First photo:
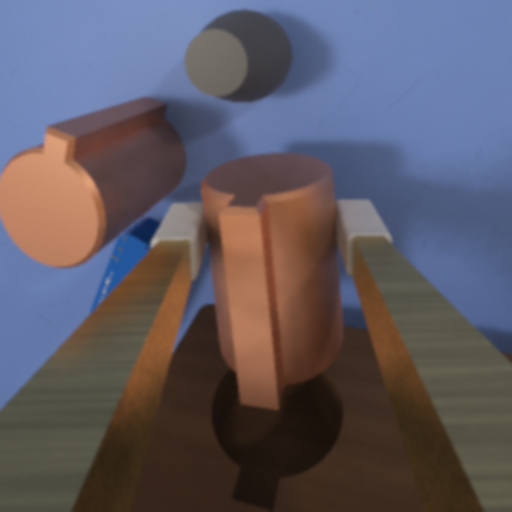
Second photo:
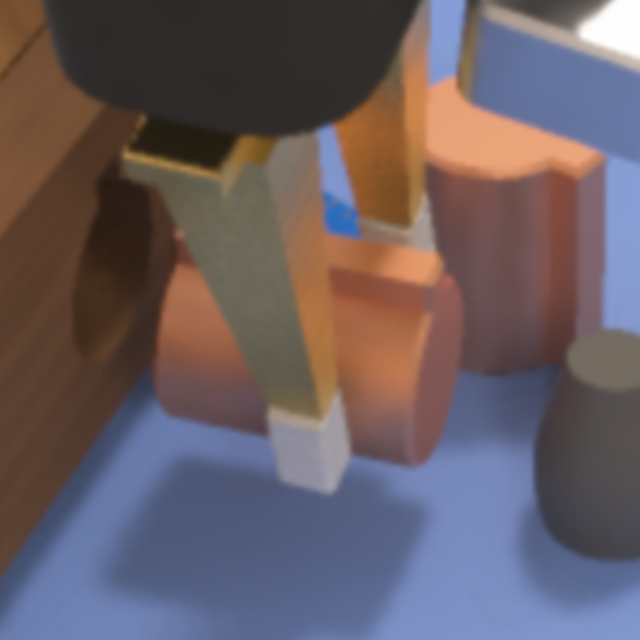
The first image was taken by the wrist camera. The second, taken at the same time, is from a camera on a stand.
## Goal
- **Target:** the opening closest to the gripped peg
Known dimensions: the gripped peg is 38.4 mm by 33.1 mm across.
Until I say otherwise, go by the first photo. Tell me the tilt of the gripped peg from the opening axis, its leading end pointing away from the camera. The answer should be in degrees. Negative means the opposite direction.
-2
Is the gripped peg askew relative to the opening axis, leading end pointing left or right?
Right
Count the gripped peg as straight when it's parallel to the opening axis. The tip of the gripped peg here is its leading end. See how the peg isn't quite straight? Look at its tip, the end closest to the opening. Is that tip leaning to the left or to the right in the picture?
Right
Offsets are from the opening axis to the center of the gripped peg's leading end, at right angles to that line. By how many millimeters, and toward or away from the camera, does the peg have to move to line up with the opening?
8.0 mm toward the camera.
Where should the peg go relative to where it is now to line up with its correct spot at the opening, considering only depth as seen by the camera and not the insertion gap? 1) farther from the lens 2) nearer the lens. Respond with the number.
2
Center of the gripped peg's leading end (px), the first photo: (281, 334)
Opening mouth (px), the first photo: (277, 402)
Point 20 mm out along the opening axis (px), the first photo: (276, 334)
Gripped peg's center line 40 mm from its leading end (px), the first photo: (268, 194)
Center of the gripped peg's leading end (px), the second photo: (182, 321)
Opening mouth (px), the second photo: (113, 269)
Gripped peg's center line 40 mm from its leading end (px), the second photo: (402, 365)
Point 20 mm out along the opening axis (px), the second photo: (218, 295)
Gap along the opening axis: 12.6 mm
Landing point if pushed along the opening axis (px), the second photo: (116, 305)
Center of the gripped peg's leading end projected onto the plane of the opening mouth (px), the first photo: (282, 374)
